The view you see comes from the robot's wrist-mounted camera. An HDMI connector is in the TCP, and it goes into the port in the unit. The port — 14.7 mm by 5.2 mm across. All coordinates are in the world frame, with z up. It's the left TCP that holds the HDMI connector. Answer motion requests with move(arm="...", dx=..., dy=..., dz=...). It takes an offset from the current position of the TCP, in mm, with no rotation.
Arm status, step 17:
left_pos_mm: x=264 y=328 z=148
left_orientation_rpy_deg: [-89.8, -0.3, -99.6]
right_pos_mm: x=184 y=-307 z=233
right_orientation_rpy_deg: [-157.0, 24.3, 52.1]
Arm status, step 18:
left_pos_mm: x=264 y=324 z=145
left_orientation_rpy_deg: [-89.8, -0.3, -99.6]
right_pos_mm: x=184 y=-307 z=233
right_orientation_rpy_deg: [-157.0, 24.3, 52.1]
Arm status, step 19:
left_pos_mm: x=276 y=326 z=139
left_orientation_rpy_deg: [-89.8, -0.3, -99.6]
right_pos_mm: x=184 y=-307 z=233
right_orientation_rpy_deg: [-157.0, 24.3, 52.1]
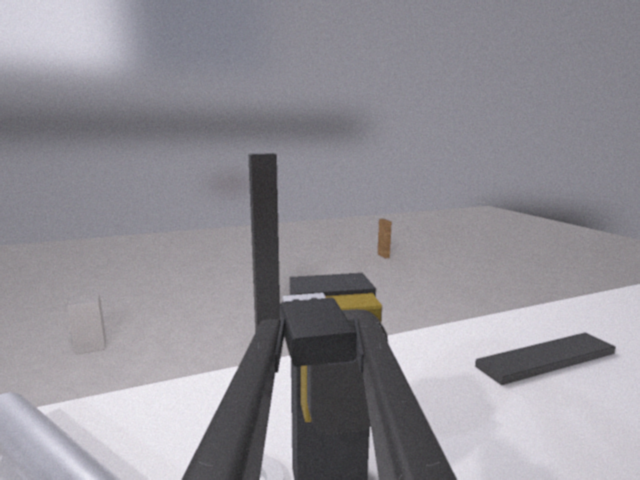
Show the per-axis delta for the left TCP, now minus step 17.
x=12 y=-2 z=-9
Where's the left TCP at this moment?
x=276 y=326 z=139
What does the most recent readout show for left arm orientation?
[-89.8, -0.3, -99.6]
